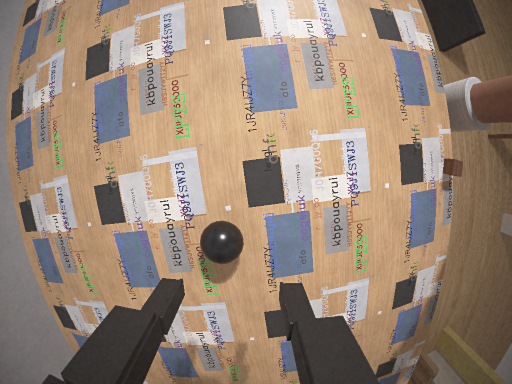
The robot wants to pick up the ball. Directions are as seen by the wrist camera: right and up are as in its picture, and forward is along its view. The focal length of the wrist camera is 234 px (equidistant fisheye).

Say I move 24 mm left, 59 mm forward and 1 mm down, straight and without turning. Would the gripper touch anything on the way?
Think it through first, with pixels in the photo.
Path of the gripper's tip: [231, 289] to [209, 261]
Height above the table: 149 mm to 90 mm
Nothing is in the way.
Answer: No.

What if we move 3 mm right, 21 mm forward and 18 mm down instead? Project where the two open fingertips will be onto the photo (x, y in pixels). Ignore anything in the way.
[199, 299] and [280, 301]

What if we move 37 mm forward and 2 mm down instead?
[199, 270] and [274, 272]

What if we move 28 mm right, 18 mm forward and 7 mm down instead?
[234, 288] and [317, 286]

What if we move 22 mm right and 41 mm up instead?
[219, 218] and [320, 219]
